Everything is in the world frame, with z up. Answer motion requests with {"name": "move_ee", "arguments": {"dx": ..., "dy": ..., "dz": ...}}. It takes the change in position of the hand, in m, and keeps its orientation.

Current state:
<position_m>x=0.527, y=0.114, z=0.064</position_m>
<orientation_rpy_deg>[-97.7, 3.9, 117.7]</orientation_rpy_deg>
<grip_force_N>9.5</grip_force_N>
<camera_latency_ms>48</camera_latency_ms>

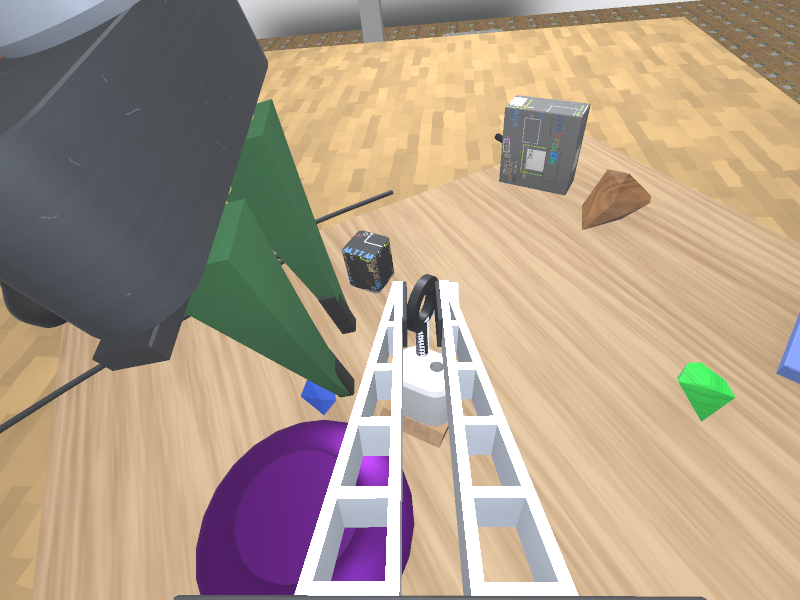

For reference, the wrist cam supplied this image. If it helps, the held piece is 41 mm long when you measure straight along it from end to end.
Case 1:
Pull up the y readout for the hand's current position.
0.114
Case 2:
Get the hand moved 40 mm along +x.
{"name": "move_ee", "arguments": {"dx": 0.040, "dy": 0.000, "dz": 0.000}}
